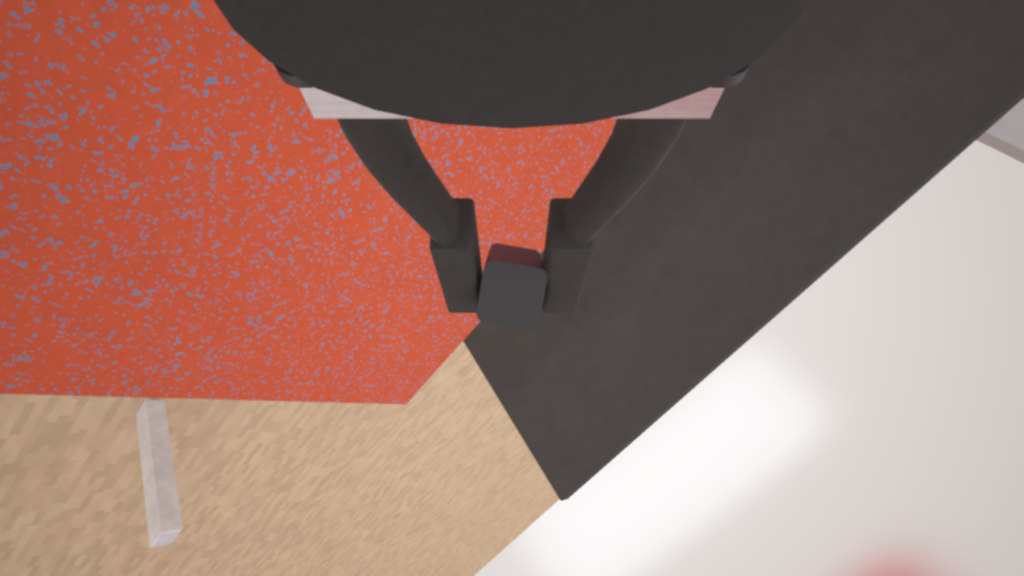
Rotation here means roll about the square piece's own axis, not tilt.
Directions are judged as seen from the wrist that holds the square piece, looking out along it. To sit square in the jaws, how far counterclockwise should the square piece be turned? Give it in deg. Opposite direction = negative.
10
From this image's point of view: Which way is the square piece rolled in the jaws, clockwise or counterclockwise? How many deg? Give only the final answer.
10° clockwise
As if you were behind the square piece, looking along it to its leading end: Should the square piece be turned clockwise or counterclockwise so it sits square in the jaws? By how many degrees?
10° counterclockwise
